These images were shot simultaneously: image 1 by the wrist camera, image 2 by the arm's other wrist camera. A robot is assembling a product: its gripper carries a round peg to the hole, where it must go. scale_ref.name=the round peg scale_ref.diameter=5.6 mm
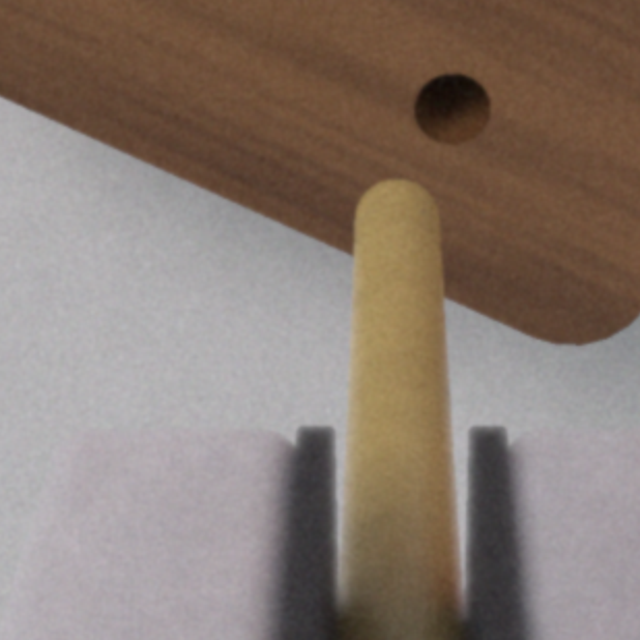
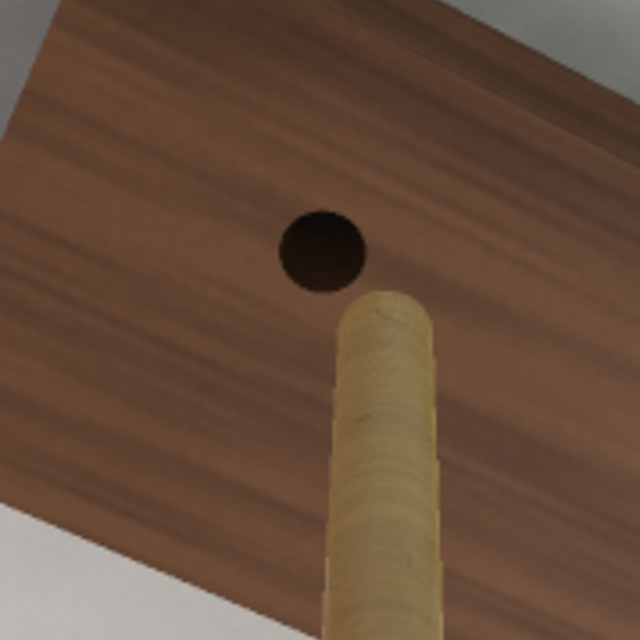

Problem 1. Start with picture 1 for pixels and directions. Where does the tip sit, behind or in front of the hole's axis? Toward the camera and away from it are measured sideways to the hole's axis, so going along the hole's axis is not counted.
behind
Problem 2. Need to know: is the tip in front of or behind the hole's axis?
behind
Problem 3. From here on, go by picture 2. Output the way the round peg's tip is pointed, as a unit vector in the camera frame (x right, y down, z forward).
[0.01, -0.56, 0.83]
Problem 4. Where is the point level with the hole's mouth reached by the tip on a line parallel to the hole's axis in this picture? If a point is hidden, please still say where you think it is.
(384,235)
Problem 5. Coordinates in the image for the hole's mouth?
(322,252)
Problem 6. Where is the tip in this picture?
(385,333)
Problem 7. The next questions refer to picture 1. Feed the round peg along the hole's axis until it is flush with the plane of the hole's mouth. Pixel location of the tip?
(397,124)
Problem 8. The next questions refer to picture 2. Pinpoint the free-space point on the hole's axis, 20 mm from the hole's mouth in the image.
(313,383)
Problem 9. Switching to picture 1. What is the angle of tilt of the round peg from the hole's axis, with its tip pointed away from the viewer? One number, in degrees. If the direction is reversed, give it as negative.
3
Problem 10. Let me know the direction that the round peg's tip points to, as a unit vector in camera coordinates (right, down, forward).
[-0.01, -0.46, 0.89]
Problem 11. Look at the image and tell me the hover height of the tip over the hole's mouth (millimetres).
15.9 mm
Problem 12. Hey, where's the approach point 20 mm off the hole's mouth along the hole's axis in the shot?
(460,229)
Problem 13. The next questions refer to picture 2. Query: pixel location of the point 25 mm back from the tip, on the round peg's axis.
(383,573)
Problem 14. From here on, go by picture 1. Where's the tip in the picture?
(397,218)
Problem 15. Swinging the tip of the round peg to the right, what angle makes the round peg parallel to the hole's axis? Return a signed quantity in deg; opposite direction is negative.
0
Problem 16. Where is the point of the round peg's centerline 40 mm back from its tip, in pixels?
(400,553)
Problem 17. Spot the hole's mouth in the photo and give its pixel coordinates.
(452,109)
